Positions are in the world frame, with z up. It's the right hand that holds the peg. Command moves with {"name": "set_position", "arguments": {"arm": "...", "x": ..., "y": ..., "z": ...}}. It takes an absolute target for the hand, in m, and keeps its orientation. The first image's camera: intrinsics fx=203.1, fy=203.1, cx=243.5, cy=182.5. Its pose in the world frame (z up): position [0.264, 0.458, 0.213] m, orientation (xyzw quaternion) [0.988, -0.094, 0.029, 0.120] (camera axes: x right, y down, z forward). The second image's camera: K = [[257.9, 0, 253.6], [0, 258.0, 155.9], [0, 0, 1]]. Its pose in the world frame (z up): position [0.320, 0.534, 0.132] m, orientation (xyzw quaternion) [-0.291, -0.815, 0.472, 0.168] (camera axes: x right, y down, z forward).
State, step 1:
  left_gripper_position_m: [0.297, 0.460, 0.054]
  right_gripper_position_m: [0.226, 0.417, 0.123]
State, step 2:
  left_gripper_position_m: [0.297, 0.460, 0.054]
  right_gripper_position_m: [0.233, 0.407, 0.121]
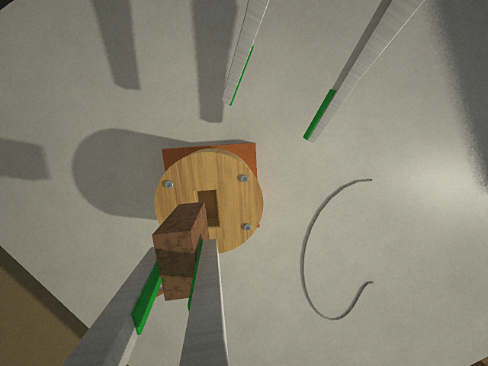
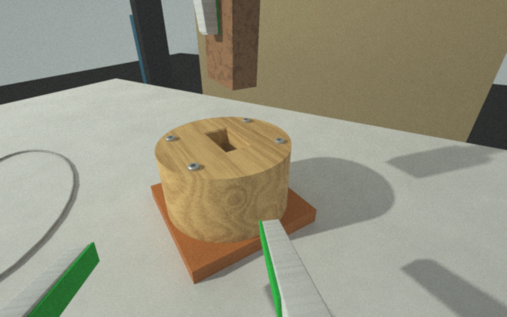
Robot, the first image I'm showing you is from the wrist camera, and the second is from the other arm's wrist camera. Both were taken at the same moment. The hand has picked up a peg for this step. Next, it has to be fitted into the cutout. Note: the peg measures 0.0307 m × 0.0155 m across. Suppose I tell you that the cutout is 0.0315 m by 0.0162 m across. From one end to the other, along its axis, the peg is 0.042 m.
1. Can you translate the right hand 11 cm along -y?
{"name": "set_position", "arguments": {"arm": "right", "x": 0.233, "y": 0.297, "z": 0.121}}
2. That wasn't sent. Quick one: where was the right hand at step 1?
[0.226, 0.417, 0.123]
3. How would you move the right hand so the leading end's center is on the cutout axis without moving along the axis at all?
{"name": "set_position", "arguments": {"arm": "right", "x": 0.236, "y": 0.403, "z": 0.121}}
